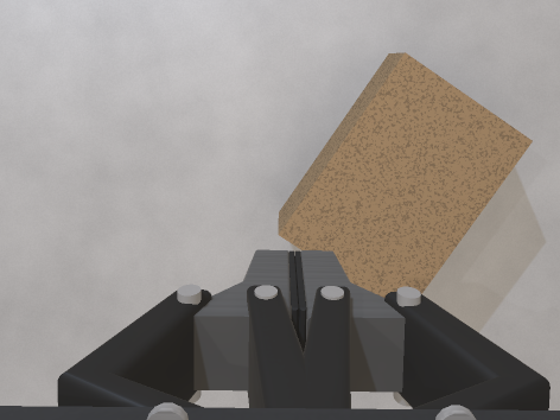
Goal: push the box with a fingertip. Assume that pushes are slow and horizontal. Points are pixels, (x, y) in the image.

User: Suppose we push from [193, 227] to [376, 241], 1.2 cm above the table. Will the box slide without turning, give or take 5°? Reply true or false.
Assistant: false

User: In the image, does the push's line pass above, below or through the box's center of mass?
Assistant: Below it

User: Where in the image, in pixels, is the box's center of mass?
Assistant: [396, 179]

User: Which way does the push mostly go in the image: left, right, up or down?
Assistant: right
